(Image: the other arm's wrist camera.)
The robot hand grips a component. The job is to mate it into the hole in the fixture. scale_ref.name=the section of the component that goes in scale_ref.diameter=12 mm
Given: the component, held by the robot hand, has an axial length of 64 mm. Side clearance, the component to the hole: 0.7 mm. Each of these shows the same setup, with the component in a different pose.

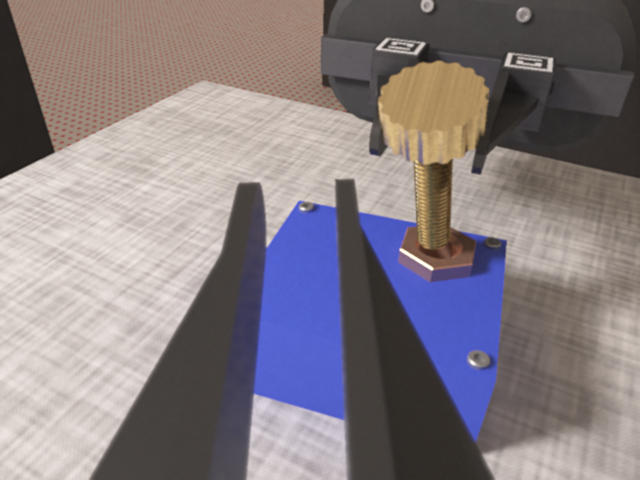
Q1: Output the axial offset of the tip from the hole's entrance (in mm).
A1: 4.2

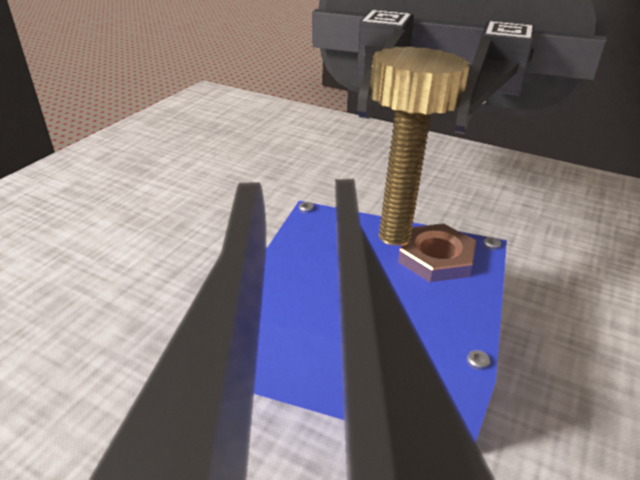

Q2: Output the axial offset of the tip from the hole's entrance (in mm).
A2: 2.1

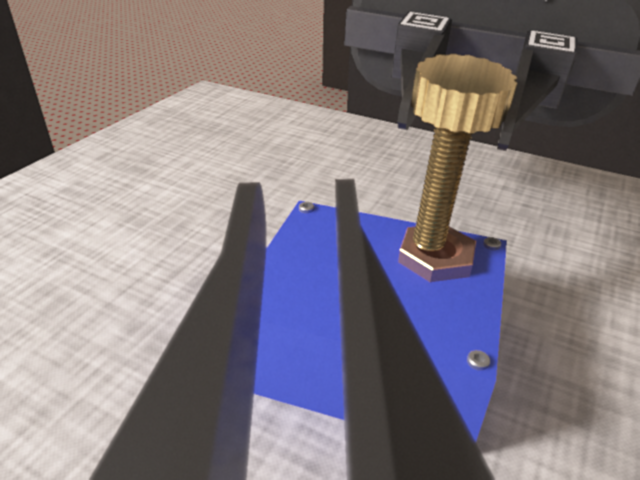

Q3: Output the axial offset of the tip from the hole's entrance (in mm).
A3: 0.5

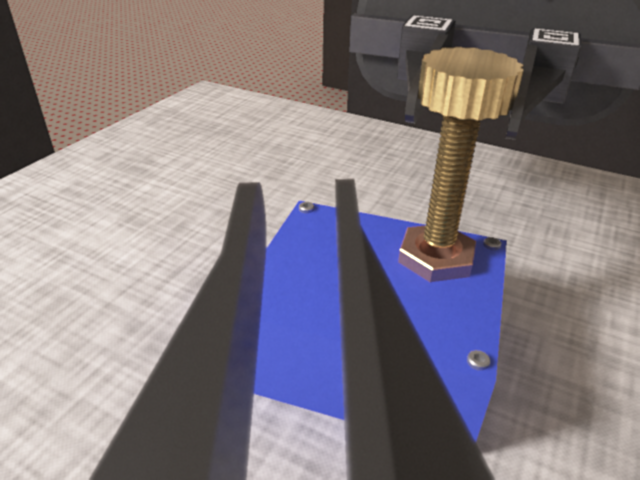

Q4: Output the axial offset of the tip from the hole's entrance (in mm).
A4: 2.6

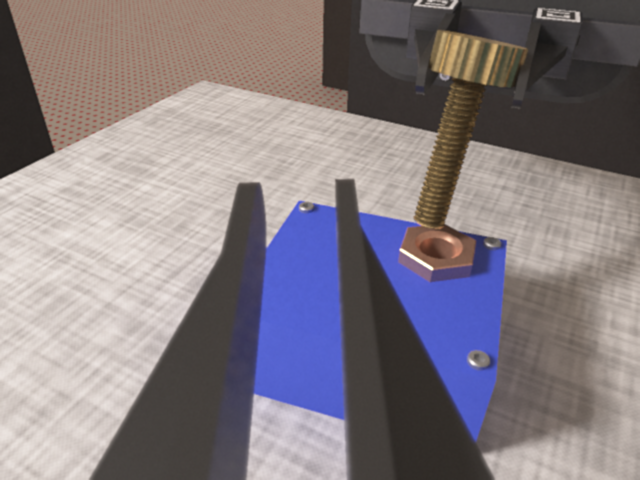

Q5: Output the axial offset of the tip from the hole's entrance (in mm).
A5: 6.5

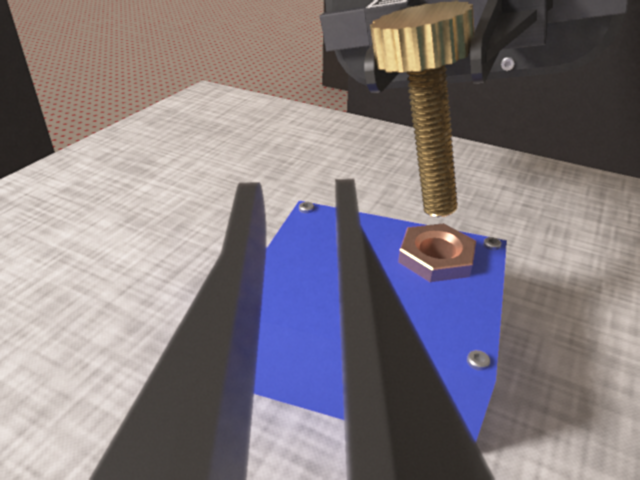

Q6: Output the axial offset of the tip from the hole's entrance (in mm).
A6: 16.6

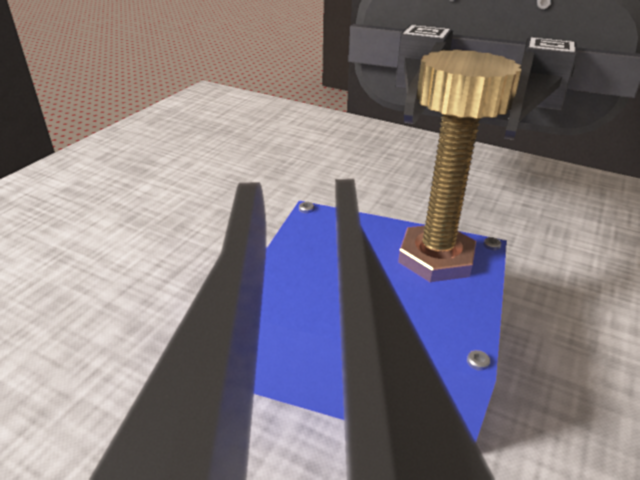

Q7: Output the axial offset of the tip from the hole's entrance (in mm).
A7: 2.2

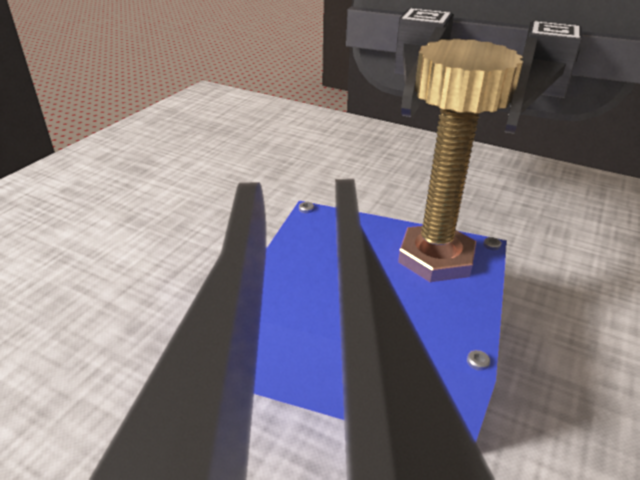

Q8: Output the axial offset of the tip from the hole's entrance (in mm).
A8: 5.9
